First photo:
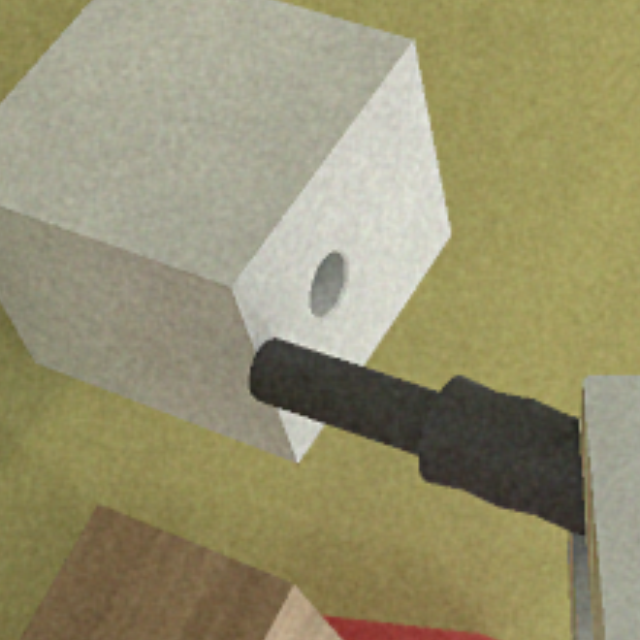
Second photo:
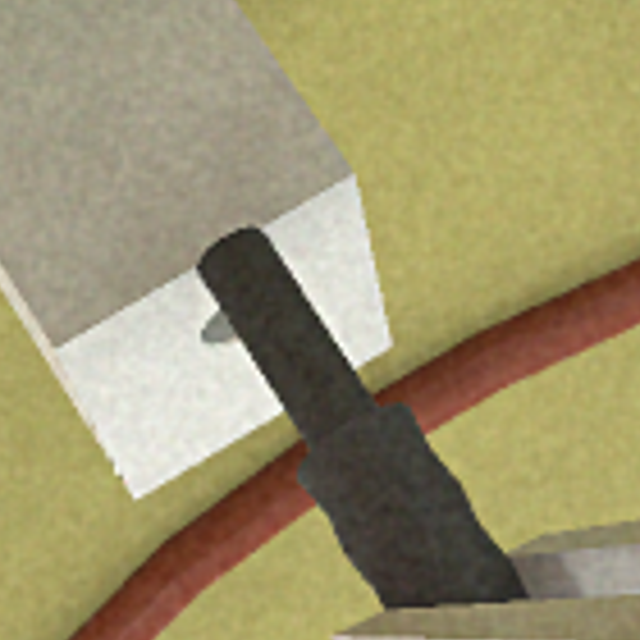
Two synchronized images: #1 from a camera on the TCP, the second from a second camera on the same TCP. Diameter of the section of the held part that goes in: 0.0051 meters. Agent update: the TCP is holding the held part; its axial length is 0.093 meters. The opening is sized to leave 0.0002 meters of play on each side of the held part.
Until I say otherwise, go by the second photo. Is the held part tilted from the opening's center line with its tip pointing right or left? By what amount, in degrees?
0.9 deg right
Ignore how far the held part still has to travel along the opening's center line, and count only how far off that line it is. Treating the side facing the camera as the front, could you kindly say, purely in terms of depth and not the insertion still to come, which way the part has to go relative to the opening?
Toward the back
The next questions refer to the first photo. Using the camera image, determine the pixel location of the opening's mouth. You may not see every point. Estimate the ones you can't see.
(329, 285)
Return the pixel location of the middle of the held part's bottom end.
(265, 368)
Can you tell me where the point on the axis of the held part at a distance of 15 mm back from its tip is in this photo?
(436, 426)
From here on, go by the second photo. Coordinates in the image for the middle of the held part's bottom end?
(230, 251)
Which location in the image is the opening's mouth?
(237, 321)
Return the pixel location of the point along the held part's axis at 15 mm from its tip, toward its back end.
(349, 436)
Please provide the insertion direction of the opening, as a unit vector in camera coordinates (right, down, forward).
[-0.54, -0.80, 0.28]
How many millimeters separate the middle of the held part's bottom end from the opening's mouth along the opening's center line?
0 mm
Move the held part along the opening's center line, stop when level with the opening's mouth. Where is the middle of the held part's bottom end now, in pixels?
(228, 248)
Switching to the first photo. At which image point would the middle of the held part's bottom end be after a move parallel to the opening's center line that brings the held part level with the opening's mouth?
(263, 367)
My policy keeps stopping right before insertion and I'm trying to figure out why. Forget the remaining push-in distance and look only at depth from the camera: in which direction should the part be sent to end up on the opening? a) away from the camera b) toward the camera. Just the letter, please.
a
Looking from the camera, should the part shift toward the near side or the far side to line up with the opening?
Far side
